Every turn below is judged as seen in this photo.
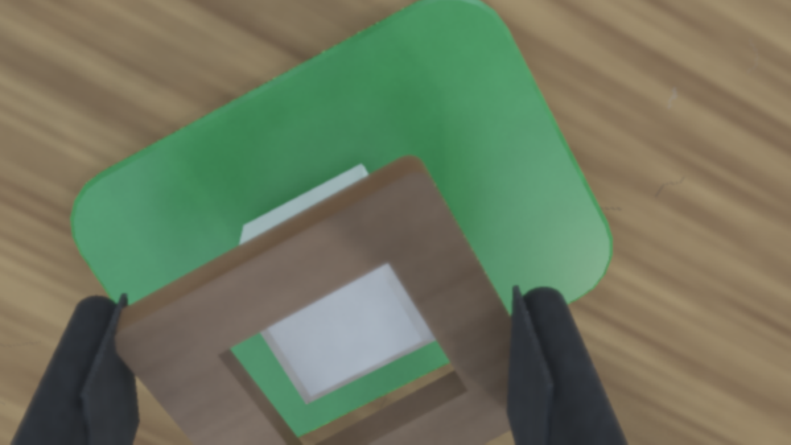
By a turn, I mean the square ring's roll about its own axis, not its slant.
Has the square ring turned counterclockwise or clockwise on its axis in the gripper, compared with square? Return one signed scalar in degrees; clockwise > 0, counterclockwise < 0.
-27
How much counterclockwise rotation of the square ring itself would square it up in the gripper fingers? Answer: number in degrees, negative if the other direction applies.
-27
